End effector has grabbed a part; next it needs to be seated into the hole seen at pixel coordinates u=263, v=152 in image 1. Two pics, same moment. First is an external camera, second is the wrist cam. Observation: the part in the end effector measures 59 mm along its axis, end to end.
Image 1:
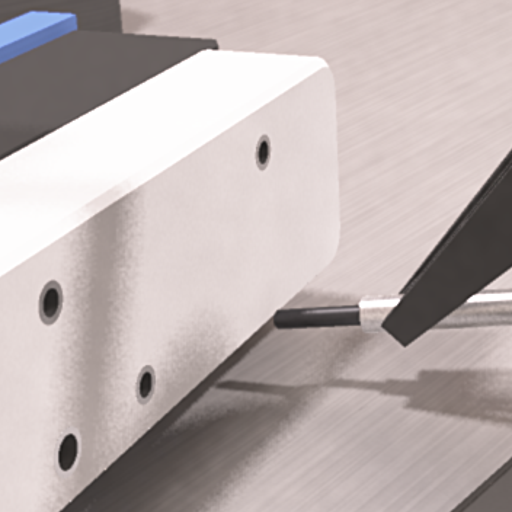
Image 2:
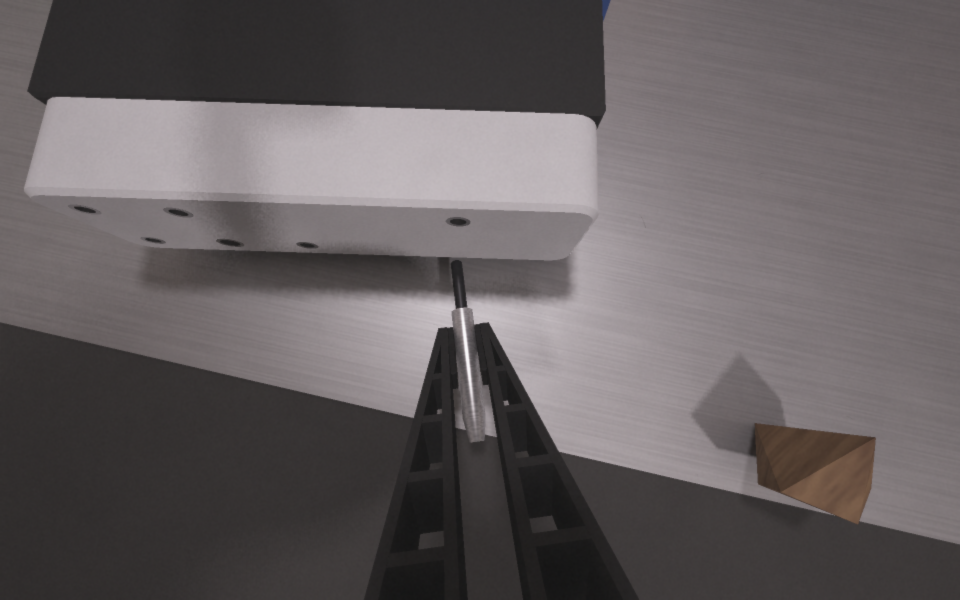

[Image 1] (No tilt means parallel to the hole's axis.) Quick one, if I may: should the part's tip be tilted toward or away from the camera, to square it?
Away
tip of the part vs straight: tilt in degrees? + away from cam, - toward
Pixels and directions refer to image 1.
-5°
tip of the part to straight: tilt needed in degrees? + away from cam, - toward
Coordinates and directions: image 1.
+5°
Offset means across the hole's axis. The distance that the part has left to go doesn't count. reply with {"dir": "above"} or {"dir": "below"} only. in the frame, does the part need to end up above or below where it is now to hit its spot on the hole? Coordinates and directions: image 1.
{"dir": "above"}
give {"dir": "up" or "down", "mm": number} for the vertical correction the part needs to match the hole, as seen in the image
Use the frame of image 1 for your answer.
{"dir": "up", "mm": 32}
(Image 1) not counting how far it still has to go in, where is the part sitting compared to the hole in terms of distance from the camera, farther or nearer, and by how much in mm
farther, 11 mm
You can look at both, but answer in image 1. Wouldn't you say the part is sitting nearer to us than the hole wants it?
No
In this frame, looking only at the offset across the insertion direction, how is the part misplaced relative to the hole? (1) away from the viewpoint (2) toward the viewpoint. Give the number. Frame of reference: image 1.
1
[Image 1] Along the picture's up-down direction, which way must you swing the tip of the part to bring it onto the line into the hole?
Upward
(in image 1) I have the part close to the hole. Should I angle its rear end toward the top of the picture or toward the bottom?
Bottom
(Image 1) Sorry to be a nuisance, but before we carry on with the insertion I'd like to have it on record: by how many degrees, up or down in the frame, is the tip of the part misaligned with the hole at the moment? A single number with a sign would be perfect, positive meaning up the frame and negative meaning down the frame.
-10°
